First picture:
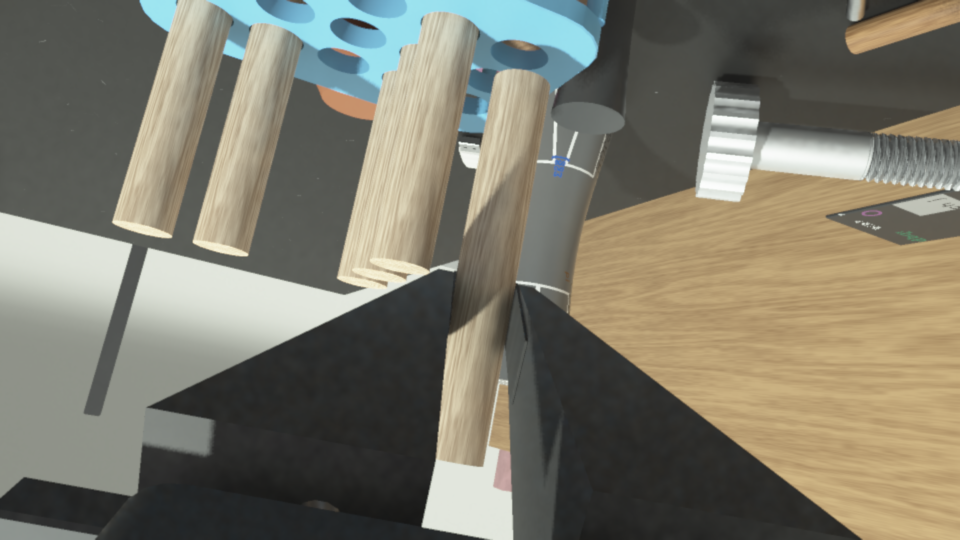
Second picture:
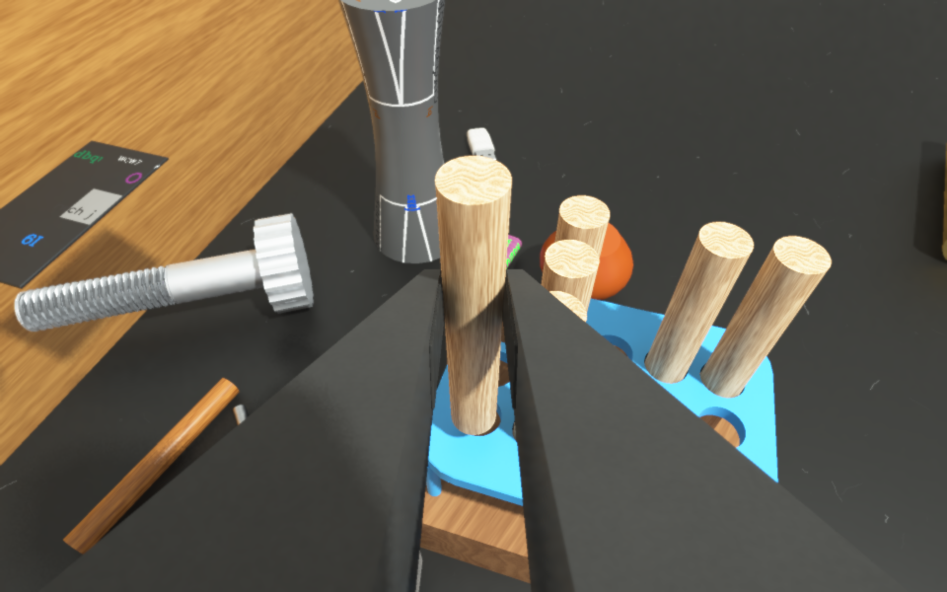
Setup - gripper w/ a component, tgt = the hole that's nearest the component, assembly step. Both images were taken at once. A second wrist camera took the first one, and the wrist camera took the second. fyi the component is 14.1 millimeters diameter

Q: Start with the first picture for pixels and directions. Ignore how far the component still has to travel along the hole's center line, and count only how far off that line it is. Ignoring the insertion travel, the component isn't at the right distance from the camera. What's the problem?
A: It's too close to the camera.
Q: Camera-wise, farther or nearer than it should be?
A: Nearer
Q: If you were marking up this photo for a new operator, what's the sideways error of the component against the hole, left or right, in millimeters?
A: Right, 2.1 mm
